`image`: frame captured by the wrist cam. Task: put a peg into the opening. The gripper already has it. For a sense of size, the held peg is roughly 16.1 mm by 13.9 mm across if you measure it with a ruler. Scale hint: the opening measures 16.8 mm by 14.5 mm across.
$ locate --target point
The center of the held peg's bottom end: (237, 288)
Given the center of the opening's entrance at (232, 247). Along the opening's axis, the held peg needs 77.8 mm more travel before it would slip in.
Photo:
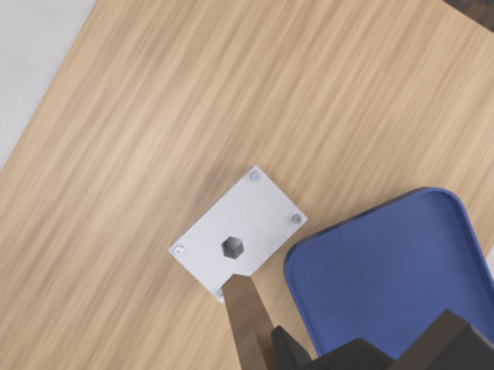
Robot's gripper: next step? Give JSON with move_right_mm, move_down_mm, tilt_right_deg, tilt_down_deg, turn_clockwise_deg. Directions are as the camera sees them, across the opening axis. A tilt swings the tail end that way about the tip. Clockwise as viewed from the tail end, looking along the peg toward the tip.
{"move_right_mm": 0.1, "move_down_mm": 0.1, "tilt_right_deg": -7, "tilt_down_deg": -8, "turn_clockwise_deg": 2}
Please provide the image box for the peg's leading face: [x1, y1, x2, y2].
[223, 275, 252, 301]
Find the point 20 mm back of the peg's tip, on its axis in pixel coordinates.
(246, 313)
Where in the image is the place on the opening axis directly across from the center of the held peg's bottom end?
(238, 288)
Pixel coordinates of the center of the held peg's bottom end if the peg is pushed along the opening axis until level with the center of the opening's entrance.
(232, 247)
